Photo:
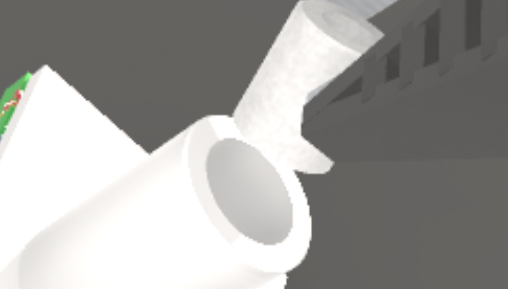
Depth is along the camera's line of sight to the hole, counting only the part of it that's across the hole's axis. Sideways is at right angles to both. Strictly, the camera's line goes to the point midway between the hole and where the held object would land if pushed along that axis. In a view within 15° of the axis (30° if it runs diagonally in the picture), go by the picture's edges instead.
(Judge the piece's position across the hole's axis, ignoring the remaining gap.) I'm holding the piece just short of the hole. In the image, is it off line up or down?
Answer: up

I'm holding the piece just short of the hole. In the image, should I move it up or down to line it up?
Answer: down

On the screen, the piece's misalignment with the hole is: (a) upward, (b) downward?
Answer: (a) upward

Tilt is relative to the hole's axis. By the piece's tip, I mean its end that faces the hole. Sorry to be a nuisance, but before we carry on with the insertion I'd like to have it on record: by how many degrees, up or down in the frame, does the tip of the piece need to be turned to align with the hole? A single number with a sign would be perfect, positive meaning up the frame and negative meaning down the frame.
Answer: +24°

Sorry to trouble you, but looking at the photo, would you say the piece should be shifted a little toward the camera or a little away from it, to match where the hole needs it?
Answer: away

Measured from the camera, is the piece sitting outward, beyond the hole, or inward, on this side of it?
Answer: Inward
